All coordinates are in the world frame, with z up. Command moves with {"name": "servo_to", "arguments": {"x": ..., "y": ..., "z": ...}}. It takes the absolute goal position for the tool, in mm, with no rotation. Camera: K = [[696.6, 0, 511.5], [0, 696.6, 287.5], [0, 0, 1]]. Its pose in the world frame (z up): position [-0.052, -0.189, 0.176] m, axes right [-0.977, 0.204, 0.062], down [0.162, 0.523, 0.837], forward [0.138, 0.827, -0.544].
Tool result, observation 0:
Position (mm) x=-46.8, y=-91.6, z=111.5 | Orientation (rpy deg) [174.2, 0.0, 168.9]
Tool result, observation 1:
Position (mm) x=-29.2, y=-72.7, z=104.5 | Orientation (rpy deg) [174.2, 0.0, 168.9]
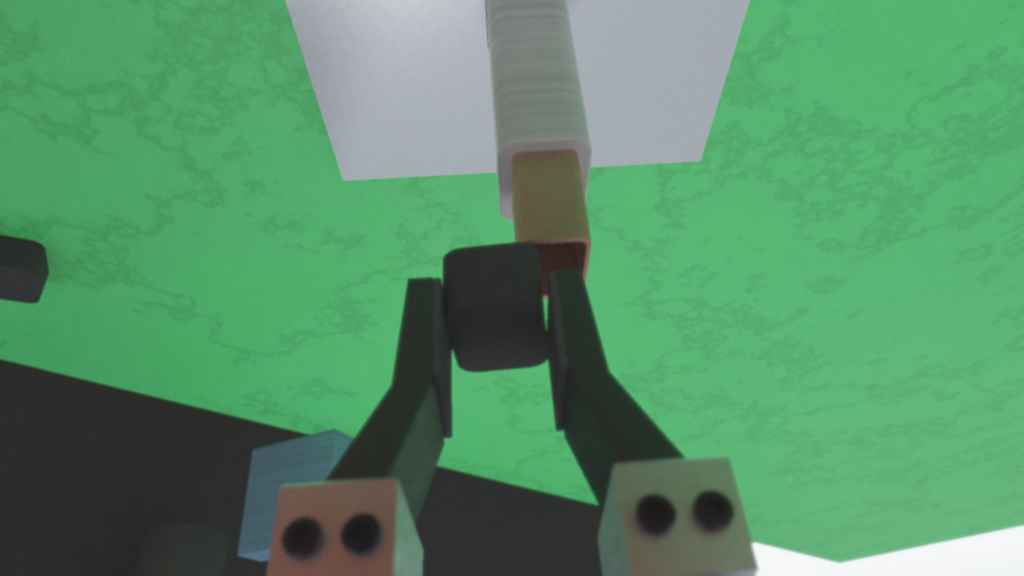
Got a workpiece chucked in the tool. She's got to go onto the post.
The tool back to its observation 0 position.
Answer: {"name": "servo_to", "arguments": {"x": -46.8, "y": -91.6, "z": 111.5}}
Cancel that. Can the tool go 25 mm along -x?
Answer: {"name": "servo_to", "arguments": {"x": -54.2, "y": -72.7, "z": 104.5}}
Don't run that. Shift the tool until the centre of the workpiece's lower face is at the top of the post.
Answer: {"name": "servo_to", "arguments": {"x": -41.3, "y": -70.3, "z": 102.6}}
